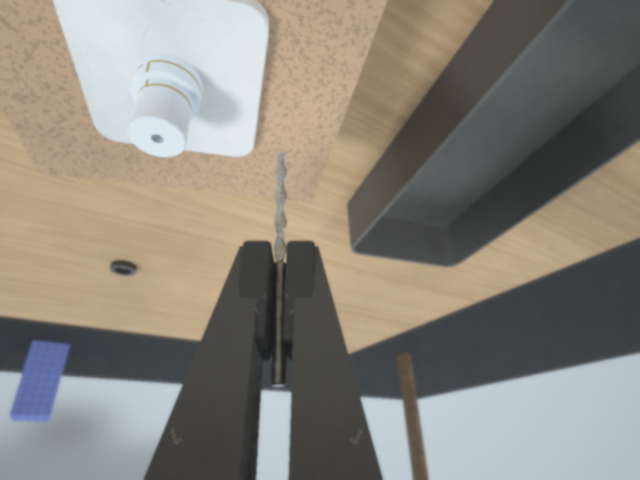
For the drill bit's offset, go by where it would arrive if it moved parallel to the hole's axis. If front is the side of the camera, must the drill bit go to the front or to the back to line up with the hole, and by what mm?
To the back, 11.7 mm.
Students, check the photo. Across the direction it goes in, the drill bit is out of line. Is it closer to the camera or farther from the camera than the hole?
Closer
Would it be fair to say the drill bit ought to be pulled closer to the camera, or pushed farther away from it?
pushed
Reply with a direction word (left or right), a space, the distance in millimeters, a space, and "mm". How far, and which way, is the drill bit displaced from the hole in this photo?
right 33.2 mm
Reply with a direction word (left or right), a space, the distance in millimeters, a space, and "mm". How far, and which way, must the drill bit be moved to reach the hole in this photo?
left 33.2 mm
